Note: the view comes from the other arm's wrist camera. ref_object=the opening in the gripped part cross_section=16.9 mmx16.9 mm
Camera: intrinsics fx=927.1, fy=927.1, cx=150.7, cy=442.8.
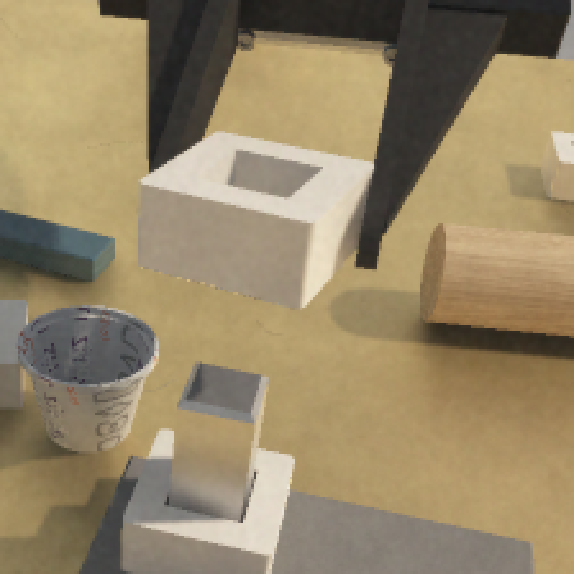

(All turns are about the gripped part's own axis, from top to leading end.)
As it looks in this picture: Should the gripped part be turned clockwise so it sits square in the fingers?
No

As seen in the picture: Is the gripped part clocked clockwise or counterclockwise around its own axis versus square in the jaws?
Clockwise

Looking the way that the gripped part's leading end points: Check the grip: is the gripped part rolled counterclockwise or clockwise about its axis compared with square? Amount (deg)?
Clockwise, 14 degrees
